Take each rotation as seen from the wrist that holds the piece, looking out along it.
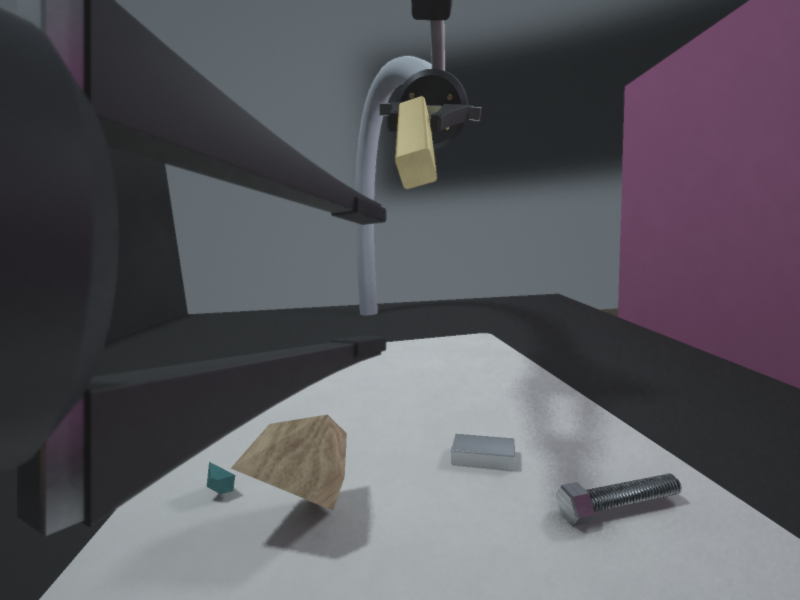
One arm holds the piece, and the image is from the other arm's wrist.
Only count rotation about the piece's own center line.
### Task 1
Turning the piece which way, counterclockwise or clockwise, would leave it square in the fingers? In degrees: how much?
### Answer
Counterclockwise, 17°
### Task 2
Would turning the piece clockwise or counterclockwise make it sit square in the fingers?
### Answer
Counterclockwise
